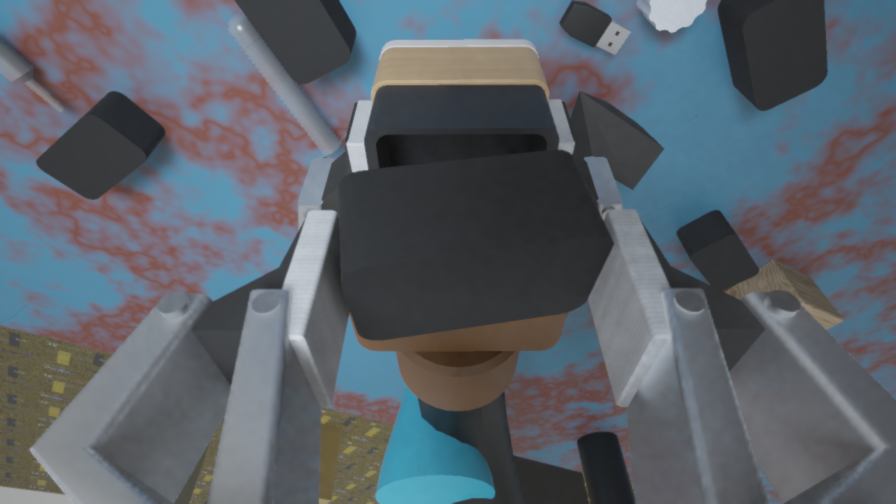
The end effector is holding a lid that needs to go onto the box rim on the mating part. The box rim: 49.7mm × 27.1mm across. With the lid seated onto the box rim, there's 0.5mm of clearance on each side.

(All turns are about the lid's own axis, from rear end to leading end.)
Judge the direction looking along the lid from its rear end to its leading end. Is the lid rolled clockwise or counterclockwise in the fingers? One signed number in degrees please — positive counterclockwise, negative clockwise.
-1.2
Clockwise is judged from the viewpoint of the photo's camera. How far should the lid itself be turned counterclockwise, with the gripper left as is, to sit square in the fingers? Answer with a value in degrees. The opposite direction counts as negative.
1.2
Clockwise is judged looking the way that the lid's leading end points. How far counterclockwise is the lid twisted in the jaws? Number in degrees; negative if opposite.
-1.2
